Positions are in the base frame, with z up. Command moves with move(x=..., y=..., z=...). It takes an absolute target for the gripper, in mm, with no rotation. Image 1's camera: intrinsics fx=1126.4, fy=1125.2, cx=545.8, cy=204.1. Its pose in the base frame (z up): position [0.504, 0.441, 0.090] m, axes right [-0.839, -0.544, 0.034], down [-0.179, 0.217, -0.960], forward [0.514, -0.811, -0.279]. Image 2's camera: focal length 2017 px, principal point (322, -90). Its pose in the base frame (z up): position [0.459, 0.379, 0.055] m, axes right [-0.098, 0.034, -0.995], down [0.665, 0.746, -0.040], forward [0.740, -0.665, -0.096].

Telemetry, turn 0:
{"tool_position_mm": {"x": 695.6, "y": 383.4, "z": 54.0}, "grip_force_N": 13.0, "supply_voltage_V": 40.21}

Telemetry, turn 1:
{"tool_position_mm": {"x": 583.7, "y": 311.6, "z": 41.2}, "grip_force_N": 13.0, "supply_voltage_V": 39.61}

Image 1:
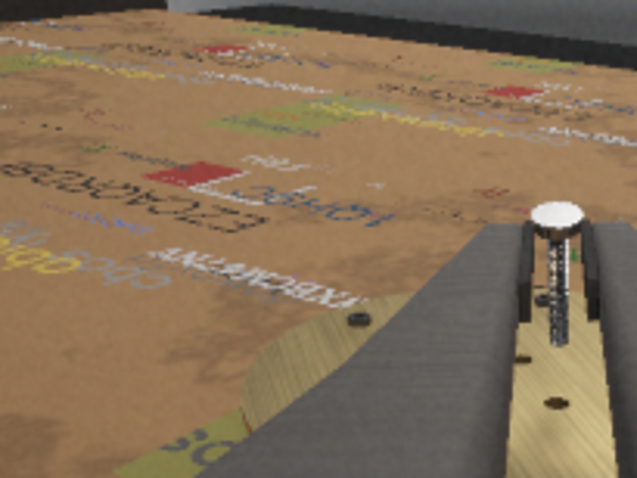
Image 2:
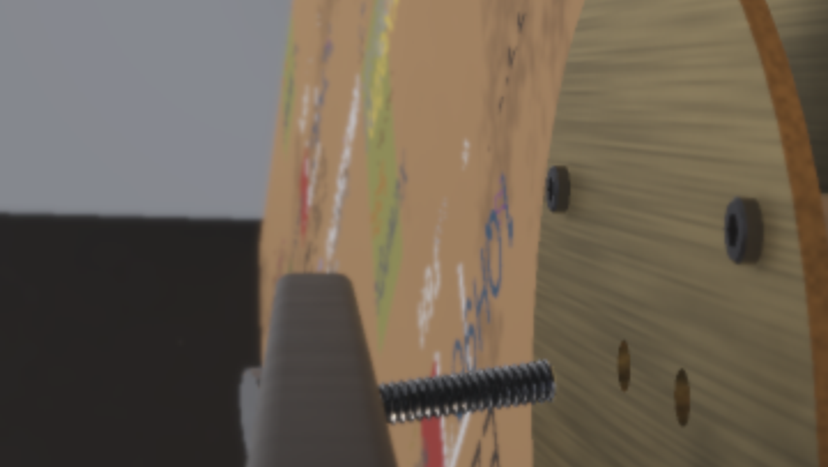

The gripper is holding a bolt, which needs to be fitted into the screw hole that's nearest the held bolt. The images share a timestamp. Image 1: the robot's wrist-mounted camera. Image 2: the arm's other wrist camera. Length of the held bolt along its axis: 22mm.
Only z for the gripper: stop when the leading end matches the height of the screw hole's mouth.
move(x=583.7, y=311.6, z=32.2)
